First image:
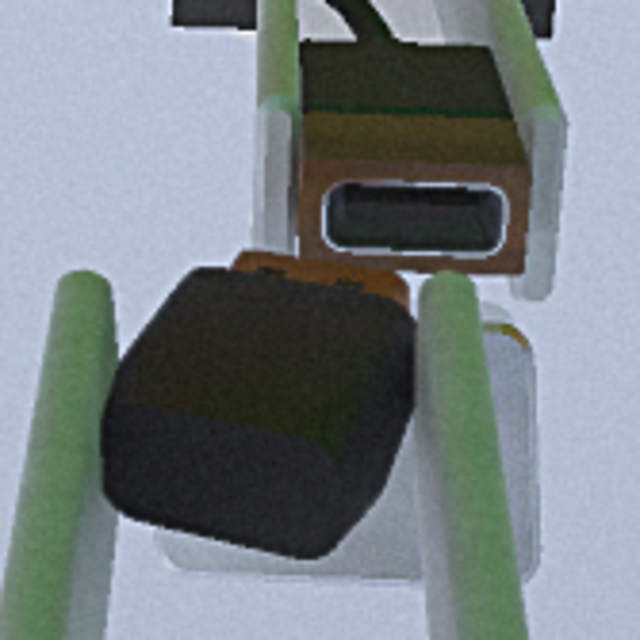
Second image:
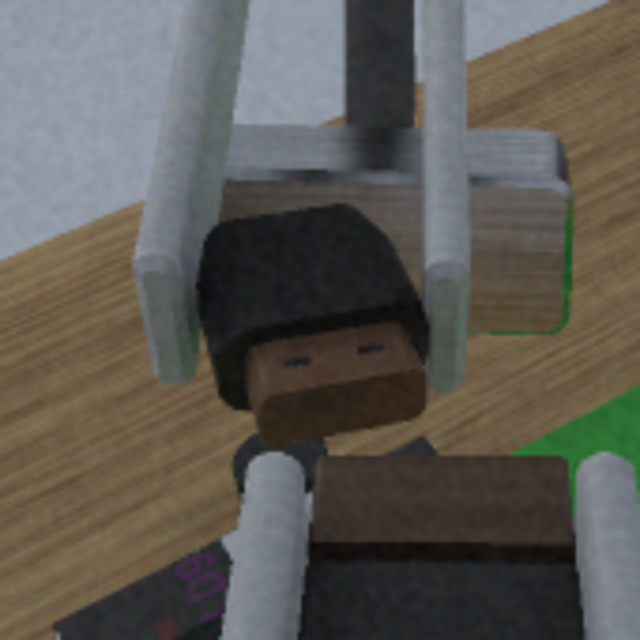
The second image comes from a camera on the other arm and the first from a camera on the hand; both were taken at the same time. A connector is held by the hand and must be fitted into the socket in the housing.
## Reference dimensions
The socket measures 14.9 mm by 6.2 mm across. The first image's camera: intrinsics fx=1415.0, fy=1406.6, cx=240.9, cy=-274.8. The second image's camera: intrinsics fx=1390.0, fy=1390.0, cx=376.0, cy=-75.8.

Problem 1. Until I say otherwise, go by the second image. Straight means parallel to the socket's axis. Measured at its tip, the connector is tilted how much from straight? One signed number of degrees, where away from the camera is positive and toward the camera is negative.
-8°

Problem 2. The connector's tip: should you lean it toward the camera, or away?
away

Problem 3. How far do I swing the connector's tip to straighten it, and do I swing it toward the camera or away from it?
8°, away from the camera

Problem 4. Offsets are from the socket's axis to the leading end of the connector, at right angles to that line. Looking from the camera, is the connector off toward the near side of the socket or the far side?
Near side

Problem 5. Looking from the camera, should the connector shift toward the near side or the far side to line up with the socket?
Far side

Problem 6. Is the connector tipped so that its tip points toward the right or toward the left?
Its tip points toward the right.

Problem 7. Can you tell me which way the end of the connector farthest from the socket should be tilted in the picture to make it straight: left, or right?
Right

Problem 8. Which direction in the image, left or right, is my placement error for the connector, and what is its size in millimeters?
Left, 8 mm

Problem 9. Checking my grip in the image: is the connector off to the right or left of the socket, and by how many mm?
Left, 8 mm

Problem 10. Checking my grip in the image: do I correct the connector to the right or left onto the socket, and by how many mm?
Right, 8 mm
